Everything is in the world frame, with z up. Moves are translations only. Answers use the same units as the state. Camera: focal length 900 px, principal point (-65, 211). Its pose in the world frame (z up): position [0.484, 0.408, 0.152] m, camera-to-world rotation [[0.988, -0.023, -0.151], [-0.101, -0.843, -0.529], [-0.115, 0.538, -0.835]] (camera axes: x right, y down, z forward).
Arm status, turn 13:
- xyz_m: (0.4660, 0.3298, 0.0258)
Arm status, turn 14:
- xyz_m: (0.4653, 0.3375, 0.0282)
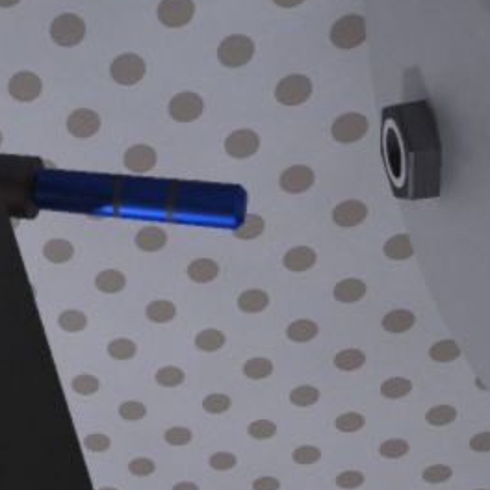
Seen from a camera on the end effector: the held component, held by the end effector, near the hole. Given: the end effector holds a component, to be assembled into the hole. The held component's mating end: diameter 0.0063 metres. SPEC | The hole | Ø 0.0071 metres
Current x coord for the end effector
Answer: 0.4653 m
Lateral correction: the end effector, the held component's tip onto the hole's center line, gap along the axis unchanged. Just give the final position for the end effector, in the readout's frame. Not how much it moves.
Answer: (0.4650, 0.3395, 0.0231)
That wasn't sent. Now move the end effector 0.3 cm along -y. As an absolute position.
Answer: (0.4653, 0.3345, 0.0282)
